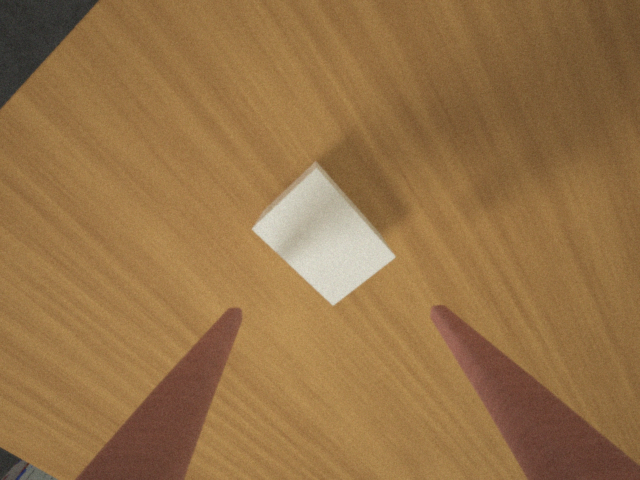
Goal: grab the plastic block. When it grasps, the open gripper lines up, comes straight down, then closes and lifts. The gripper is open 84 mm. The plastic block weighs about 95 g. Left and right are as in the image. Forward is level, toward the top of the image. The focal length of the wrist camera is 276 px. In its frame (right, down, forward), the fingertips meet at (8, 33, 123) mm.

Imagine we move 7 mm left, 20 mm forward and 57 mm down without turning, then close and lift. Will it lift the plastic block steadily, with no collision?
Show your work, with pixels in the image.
Open fingertips: (249, 229) and (387, 229)
Their height above the table: 12 mm
Way in: clear.
The fingers overlap it by 25 mm from their tips.
Width at the pads: 64 mm
Once gripped, the pads press on it about 25° from head-on.
Weight: about 95 g
Center of mass: (324, 231), 3 mm horizontally from the middle of where it's gripped
The pads can hold that.
Answer: Yes

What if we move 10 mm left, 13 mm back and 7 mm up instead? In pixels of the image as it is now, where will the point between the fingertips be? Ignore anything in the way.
(314, 349)

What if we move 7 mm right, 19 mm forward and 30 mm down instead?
(347, 248)
